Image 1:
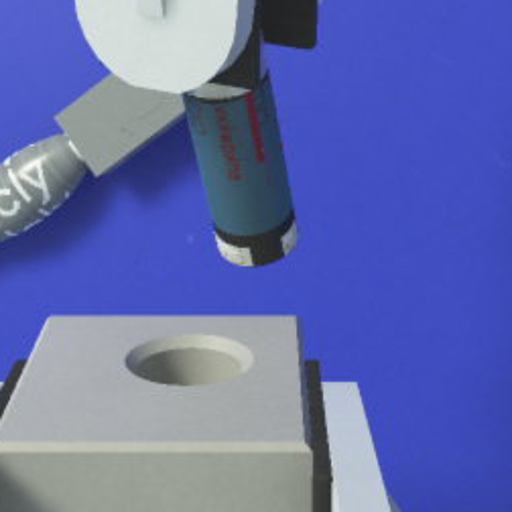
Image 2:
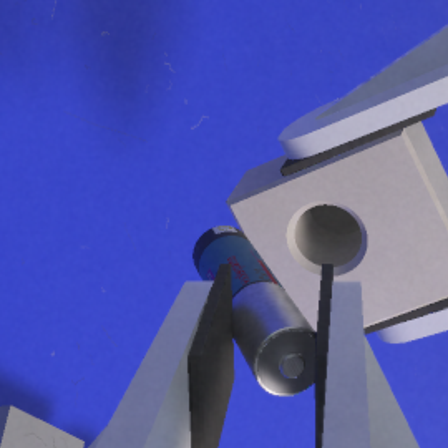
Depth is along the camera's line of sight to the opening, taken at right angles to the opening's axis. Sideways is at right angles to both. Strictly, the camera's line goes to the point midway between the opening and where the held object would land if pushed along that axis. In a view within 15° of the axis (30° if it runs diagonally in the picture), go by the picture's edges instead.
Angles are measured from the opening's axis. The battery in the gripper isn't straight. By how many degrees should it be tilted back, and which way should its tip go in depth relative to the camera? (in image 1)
26.1°, tip toward the camera
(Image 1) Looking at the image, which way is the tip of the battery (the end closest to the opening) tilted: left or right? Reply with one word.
right
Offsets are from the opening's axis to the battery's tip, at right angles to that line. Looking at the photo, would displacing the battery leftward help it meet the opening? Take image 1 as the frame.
Yes
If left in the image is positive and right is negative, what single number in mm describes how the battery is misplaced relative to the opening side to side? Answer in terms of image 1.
-8.6 mm
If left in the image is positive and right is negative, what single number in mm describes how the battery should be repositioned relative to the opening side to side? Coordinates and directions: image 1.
+8.6 mm
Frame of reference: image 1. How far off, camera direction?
15.2 mm too far from the camera.
